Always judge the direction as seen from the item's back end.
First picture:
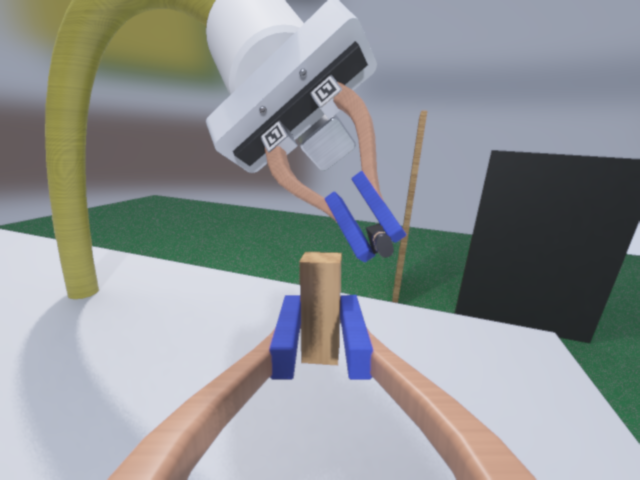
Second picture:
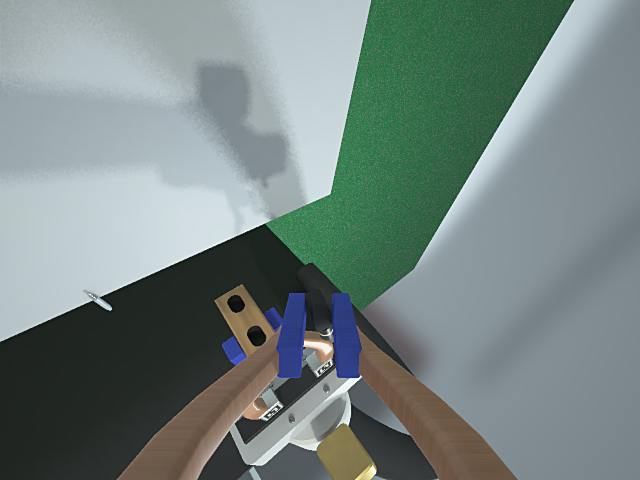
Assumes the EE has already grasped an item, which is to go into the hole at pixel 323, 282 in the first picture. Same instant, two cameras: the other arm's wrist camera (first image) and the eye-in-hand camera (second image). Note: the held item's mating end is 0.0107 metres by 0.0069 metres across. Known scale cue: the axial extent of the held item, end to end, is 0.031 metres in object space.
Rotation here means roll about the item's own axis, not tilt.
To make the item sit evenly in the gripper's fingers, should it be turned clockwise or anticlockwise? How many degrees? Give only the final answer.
clockwise, 20°
